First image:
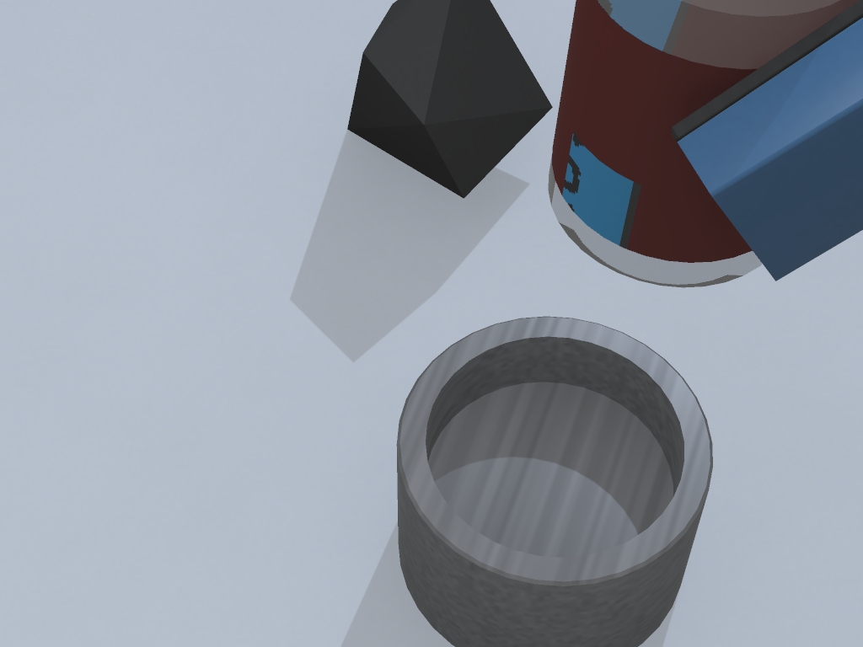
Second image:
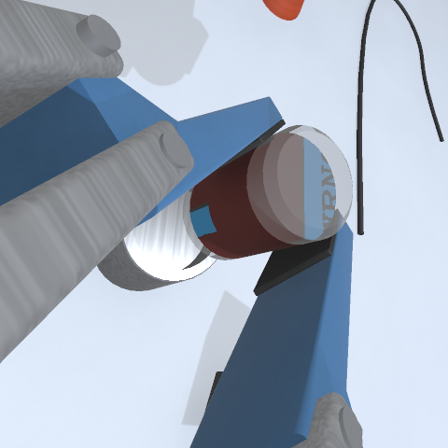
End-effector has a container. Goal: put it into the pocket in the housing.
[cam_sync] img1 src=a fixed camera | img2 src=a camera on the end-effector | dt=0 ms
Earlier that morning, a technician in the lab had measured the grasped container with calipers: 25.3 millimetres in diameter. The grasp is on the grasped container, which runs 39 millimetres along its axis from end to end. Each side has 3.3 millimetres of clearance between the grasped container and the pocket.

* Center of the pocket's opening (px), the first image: [554, 441]
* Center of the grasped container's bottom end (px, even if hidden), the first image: [666, 205]
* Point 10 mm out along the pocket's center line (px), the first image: [560, 397]
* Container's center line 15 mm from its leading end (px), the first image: [691, 102]
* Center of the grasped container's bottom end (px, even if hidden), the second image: [224, 211]
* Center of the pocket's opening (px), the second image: [180, 220]
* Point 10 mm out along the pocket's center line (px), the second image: [194, 214]
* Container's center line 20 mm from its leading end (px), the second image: [266, 196]
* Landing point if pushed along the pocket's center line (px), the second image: [157, 239]
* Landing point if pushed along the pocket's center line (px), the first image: [625, 415]
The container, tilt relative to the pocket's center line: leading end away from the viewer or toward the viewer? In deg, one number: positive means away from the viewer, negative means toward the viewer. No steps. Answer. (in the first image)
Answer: -2
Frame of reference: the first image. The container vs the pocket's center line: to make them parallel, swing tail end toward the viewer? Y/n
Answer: Yes
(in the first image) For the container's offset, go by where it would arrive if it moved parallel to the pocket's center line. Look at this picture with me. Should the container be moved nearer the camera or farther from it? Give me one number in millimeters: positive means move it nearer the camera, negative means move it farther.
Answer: +6 mm
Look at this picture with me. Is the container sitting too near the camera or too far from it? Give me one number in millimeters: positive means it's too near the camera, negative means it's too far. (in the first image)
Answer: -6 mm
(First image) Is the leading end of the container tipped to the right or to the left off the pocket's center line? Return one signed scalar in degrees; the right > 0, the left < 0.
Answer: -2
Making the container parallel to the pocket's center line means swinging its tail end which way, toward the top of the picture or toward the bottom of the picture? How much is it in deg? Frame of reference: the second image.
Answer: Up, 1°
